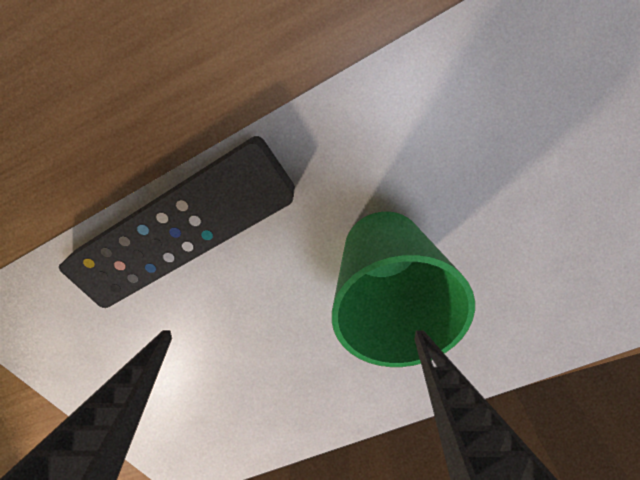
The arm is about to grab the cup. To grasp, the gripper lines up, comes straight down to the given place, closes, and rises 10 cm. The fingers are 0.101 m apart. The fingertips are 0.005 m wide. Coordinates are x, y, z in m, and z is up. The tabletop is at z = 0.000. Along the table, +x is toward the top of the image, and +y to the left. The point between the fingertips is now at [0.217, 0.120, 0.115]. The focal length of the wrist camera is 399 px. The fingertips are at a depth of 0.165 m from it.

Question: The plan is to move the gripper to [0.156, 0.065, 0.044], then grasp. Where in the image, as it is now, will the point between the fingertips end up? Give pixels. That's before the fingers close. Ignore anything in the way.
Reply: [386, 329]

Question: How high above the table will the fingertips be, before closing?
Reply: 0.044 m

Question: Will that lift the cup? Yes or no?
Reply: No

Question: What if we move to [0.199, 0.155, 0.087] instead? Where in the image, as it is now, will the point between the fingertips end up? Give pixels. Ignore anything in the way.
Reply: [226, 323]

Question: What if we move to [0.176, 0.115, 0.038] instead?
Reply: [309, 297]

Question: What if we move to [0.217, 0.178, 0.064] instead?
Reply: [187, 267]

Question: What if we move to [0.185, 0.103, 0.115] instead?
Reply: [333, 386]
